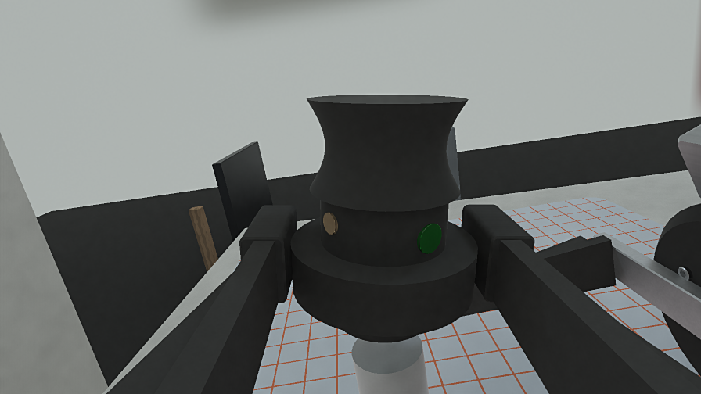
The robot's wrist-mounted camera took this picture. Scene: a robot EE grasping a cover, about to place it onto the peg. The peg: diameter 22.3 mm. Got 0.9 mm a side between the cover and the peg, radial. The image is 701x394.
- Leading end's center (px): [380, 311]
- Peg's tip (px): [386, 347]
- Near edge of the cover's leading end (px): [385, 343]
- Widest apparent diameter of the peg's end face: 71 px
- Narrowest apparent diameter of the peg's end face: 47 px
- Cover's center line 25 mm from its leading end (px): [382, 233]
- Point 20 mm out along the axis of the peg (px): [377, 292]
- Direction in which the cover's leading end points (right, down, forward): [0.00, 0.96, 0.30]
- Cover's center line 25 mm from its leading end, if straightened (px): [368, 234]
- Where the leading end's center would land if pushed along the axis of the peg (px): [387, 353]
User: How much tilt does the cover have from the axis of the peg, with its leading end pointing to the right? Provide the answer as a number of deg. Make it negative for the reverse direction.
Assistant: -9
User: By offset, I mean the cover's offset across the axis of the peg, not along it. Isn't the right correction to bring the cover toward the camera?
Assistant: No
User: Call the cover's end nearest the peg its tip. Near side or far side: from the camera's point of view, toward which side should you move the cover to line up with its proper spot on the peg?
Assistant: Far side
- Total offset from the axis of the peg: 3 mm
